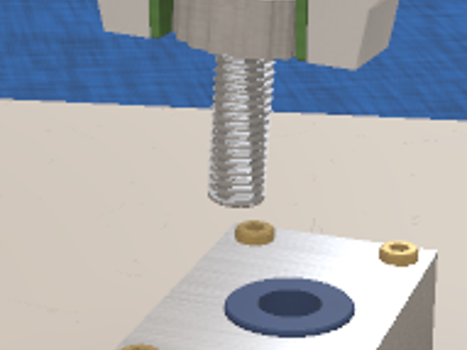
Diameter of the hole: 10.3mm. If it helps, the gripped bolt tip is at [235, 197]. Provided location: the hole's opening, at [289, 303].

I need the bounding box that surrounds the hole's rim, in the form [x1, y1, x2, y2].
[257, 289, 322, 317]
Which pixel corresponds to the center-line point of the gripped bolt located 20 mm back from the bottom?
[243, 85]
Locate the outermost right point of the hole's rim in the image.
[322, 303]
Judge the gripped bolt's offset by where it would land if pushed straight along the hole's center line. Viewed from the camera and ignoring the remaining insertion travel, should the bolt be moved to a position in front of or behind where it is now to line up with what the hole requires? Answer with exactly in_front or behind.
in_front
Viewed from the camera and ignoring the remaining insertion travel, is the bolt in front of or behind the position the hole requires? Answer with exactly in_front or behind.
behind
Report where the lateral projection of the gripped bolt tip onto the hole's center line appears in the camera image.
[290, 265]
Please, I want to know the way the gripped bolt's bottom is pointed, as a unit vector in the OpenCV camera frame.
[-0.13, 0.88, 0.46]
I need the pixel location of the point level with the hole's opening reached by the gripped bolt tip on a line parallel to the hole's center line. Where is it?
[235, 232]
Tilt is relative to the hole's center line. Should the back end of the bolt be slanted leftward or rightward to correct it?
It should be slanted leftward.
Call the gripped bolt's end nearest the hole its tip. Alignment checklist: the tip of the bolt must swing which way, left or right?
right
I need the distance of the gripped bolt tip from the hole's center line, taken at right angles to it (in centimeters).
2.99
